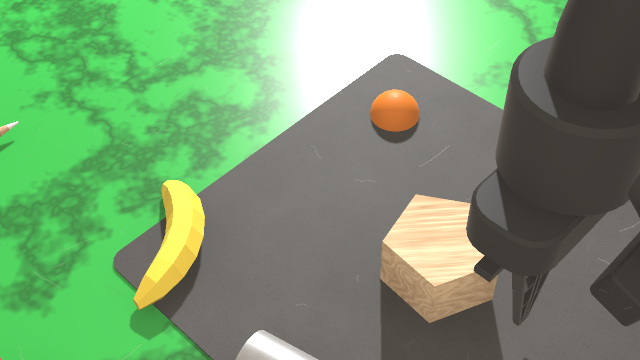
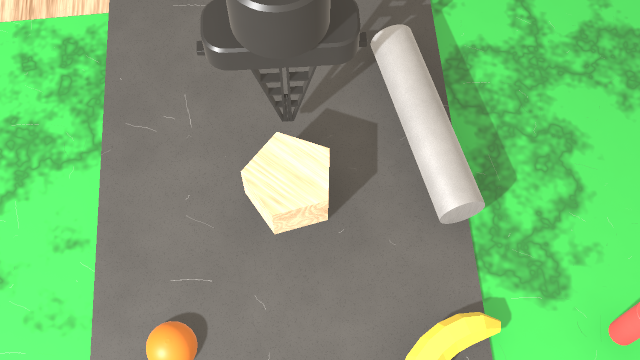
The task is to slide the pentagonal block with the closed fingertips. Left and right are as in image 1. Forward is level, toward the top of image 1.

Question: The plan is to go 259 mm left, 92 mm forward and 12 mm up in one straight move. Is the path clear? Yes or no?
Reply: No
